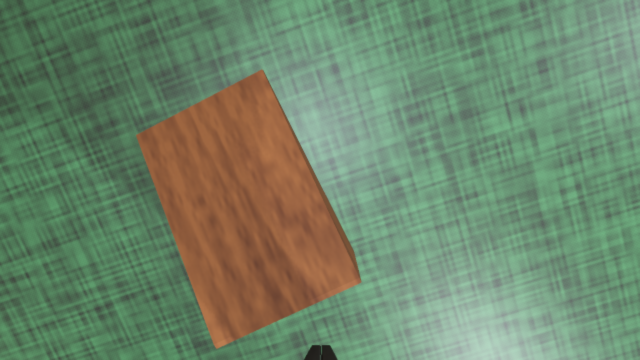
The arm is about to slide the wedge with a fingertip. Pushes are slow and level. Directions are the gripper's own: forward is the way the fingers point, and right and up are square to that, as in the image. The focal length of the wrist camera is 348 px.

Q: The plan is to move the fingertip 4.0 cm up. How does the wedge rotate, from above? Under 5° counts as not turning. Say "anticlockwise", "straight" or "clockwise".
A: anticlockwise

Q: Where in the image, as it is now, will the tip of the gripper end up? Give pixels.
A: [321, 262]
